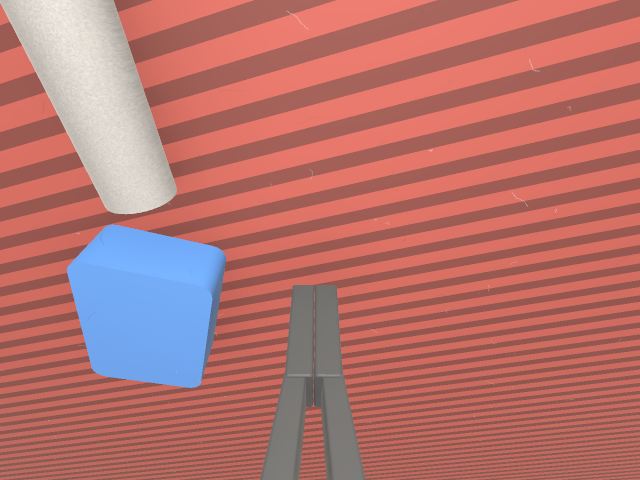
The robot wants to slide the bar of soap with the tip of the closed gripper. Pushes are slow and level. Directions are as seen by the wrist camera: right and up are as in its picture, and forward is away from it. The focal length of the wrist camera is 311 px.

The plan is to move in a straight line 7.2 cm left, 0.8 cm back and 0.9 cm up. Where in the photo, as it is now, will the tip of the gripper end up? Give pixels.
(139, 283)

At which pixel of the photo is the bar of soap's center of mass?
(156, 316)

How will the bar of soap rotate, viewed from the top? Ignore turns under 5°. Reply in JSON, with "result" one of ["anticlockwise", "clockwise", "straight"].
{"result": "anticlockwise"}

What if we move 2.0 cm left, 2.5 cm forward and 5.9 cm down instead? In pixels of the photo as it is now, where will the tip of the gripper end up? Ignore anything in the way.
(276, 407)

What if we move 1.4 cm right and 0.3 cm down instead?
(345, 307)
